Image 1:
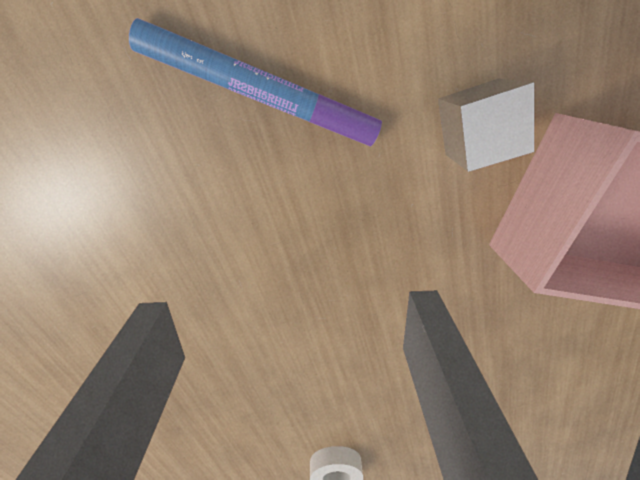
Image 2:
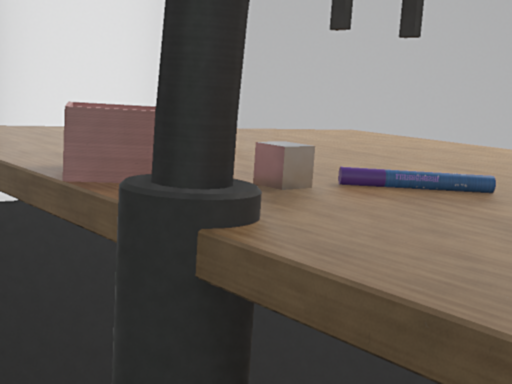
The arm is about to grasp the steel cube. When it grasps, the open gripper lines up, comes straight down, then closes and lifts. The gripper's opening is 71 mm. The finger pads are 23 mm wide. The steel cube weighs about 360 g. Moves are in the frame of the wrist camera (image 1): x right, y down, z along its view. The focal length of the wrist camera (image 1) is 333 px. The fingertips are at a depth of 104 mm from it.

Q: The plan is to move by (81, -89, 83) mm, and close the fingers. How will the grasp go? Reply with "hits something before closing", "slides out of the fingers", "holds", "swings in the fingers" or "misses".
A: hits something before closing

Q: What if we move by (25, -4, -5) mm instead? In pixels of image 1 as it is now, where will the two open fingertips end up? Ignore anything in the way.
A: (253, 320) and (492, 310)

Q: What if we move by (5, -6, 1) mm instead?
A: (195, 309) and (421, 300)

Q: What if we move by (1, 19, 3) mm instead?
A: (185, 387) and (407, 377)

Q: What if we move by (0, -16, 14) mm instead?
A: (195, 273) and (395, 264)
